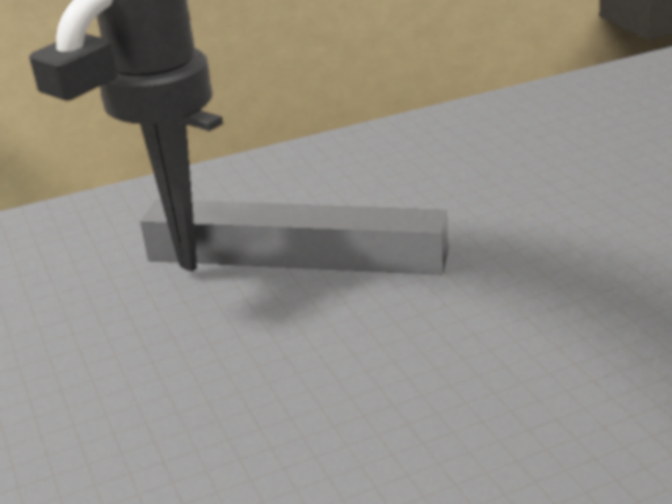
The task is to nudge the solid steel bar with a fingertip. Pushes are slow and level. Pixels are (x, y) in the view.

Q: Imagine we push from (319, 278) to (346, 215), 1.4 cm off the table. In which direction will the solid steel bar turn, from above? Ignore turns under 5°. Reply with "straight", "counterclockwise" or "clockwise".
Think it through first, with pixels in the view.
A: In the view, it goes mostly up.
The center of mass is at (295, 236).
The push's line passes right of the center of mass.
Pushing up, right of the center of mass, turns it counterclockwise.
Answer: counterclockwise
